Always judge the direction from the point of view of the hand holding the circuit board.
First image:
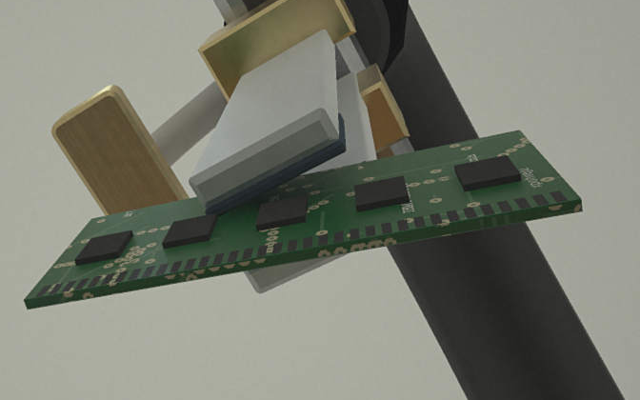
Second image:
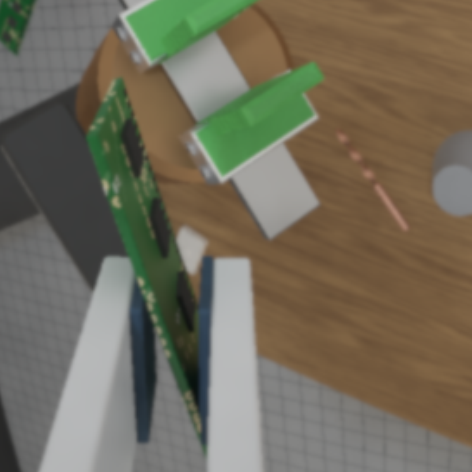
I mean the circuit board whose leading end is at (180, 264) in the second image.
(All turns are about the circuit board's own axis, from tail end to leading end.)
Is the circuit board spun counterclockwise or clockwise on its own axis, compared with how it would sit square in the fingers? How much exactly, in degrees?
counterclockwise, 16 deg

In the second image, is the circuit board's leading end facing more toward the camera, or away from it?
away
